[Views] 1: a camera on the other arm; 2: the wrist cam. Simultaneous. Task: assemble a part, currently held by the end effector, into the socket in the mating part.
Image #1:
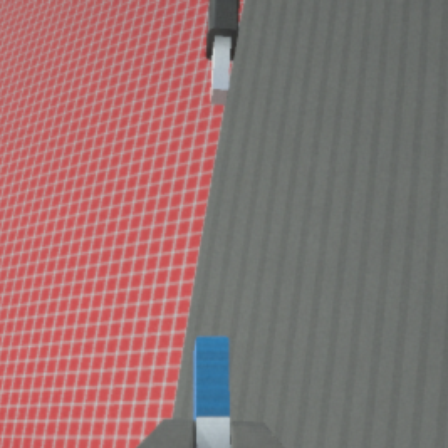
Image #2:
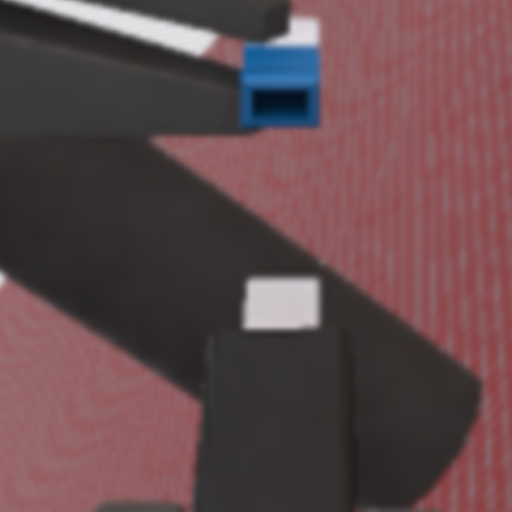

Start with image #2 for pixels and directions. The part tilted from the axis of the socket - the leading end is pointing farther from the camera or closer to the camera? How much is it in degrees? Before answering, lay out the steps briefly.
If it were straight, the part would be seen about 21° from end-on
It's seen about 23° from end-on
Its back end leans 23 - 21 = 2° farther from the camera, so its leading end points closer to the camera
Final answer: closer, 2°
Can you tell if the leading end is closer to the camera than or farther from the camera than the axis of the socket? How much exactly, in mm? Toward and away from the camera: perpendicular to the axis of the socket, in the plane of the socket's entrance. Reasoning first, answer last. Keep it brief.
Image #2: leading end at (283, 296), socket at (281, 104)
Image #1: leading end at (219, 97), socket at (210, 343)
Let g be the gap along the axis, d the offset away from image #2's camera, and s the offset to the right in image #2
s ≈ 0.2 mm
In image #2 it looks 18.4 mm out along the axis: 0.28 g + 0.96 d = 18.4
In image #1 it looks 55.4 mm out along the axis: 0.95 g - 0.02 d - 0.32 s = 55.4
Solving: g = 58.4 mm, d = 2.1 mm
Final answer: farther, 2.1 mm
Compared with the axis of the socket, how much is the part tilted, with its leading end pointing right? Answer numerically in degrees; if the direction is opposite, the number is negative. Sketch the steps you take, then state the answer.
Leading end at (283, 296)
30 mm back along its center line: (277, 438)
If it were straight, that would be at (284, 426)
The difference has a component of 7.1 px left
At about 11.96 px/mm, that's 7.1 / 11.96 = 0.6 mm
Its back end leans asin(0.6 / 30) = 1° that way, so its leading end points right
Final answer: 1
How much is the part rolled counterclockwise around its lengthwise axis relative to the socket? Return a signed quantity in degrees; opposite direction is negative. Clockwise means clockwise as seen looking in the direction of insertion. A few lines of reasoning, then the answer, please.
Across its leading end, its midline runs from (248, 296) to (318, 295)
Matched to the socket, that would run from (248, 296) to (318, 296)
So it's rolled about 0°
Final answer: 0
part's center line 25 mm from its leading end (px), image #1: (223, 12)
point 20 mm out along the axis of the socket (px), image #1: (210, 251)
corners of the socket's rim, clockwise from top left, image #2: (251, 89), (310, 88), (310, 118), (252, 119)
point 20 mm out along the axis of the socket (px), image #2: (281, 154)
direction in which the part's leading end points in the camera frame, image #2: [-0.04, -0.52, 0.86]
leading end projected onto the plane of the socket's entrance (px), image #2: (282, 119)
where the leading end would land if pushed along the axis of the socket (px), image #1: (220, 344)
